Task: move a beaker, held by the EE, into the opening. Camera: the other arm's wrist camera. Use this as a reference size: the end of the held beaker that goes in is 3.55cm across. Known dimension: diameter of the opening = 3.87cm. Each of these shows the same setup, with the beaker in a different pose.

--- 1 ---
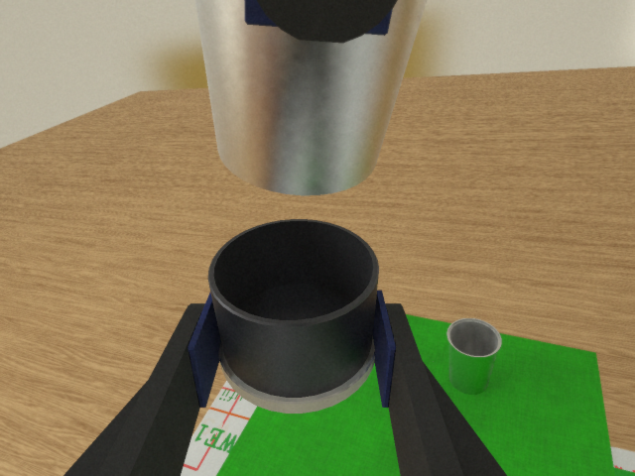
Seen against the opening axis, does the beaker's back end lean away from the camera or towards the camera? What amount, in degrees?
10° towards
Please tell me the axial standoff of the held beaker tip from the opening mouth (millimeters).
26.7

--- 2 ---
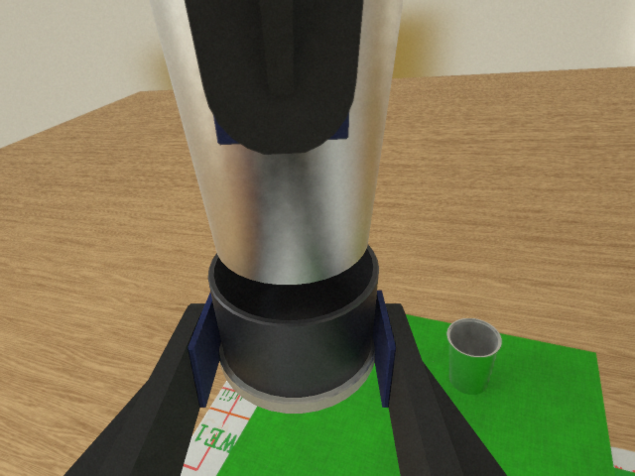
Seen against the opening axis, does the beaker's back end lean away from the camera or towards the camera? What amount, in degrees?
0°
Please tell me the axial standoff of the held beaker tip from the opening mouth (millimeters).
8.2

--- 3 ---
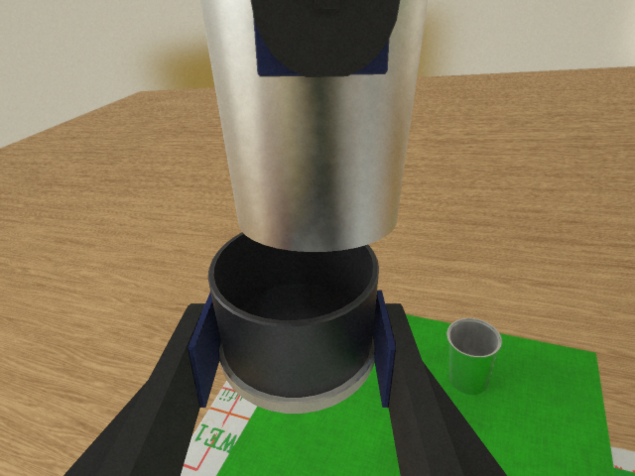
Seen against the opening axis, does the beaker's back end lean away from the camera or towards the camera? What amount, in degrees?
9° away
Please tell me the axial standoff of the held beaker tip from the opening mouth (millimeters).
13.1

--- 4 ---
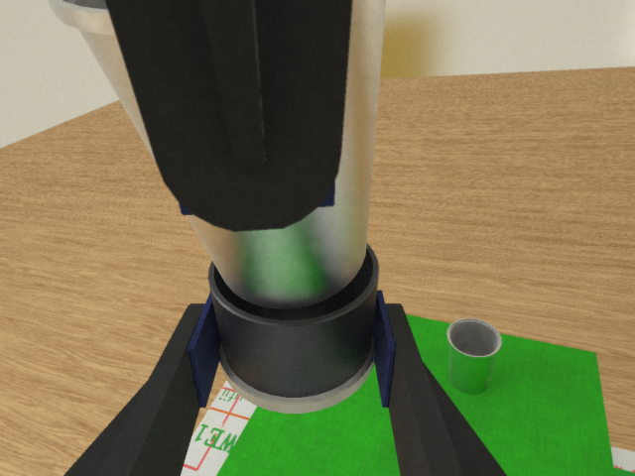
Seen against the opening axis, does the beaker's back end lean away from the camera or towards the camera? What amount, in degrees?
13° towards
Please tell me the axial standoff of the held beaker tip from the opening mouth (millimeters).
5.2

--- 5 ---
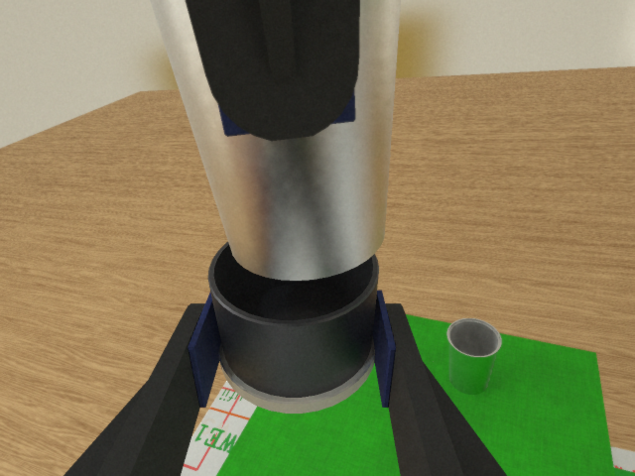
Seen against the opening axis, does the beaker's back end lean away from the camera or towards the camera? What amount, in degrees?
2° away
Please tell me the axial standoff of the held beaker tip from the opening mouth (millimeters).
9.3
